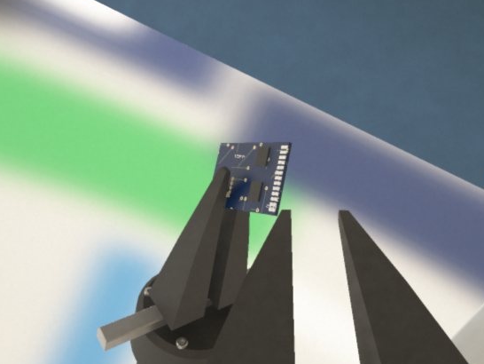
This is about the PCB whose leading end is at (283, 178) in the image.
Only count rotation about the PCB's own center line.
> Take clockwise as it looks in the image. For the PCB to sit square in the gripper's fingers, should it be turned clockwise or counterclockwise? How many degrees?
Counterclockwise, 23 deg
